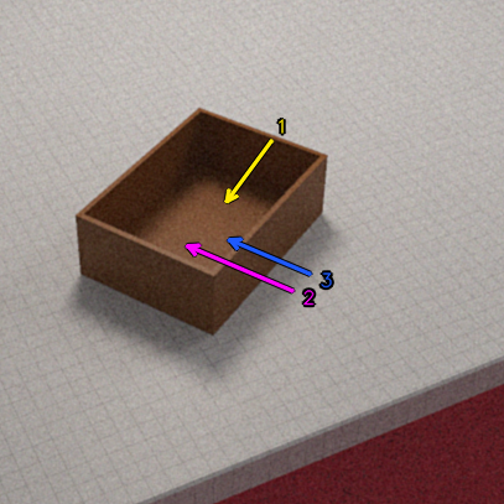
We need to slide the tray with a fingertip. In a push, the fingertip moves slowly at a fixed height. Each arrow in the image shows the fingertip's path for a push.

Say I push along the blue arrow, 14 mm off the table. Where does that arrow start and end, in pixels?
From (309, 273) to (229, 240)

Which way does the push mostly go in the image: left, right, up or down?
left

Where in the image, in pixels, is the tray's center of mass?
(205, 221)

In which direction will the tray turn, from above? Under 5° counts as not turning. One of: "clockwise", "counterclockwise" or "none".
none
